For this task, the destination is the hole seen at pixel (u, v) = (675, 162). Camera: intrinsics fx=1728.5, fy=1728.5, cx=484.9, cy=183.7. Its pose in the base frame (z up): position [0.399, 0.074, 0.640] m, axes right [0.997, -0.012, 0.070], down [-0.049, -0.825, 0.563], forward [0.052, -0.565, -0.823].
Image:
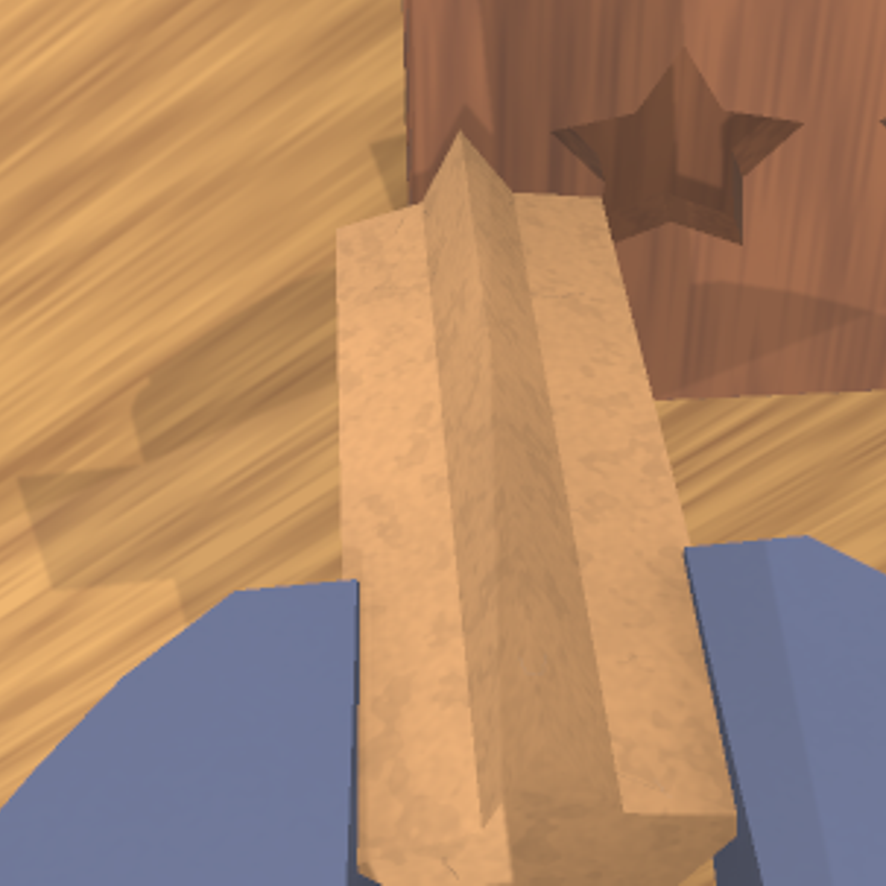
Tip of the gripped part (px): (472,249)
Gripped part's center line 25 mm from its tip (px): (500,452)
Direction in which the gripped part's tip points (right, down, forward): [-0.08, -0.53, 0.84]
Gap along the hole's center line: 12 mm
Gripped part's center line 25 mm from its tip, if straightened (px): (495,462)
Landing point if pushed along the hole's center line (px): (463,170)

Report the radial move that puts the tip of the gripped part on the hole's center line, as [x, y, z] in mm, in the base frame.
[18.6, -0.2, 0.0]

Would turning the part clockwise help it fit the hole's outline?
Yes.

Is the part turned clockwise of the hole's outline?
No.

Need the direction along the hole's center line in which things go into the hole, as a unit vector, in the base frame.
[0.00, 0.00, -1.00]

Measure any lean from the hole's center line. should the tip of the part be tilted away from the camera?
no

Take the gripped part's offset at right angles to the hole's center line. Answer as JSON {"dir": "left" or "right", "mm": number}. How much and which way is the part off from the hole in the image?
{"dir": "left", "mm": 18}

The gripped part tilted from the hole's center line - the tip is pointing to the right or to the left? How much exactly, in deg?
Left, 1 degree

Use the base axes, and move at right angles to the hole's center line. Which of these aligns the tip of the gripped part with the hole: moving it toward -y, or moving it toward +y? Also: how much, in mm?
0 mm

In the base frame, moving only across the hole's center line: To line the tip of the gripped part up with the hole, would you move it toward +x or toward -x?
+x

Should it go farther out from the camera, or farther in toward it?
Farther out from the camera, 4 mm.

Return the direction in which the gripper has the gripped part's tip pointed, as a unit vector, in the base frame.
[-0.01, -0.03, -1.00]
